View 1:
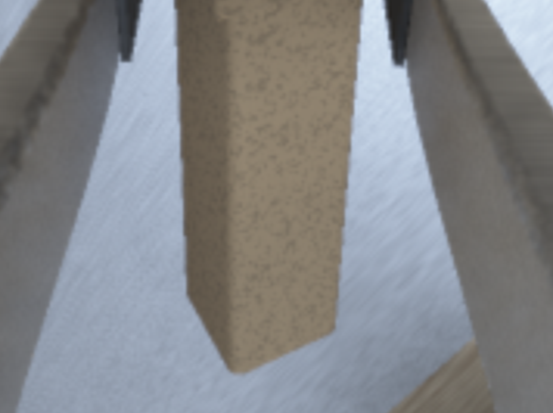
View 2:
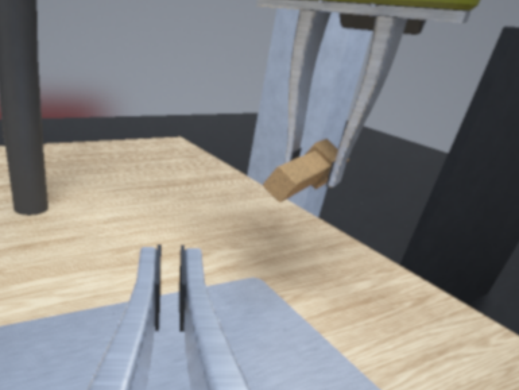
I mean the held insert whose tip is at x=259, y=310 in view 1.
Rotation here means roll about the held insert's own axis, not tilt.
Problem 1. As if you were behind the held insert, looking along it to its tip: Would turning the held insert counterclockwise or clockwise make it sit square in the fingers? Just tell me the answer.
Clockwise
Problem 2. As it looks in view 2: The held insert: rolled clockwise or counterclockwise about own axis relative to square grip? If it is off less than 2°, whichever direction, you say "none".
Clockwise
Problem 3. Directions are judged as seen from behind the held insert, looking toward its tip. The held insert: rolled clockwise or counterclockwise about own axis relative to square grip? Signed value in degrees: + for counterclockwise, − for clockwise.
28
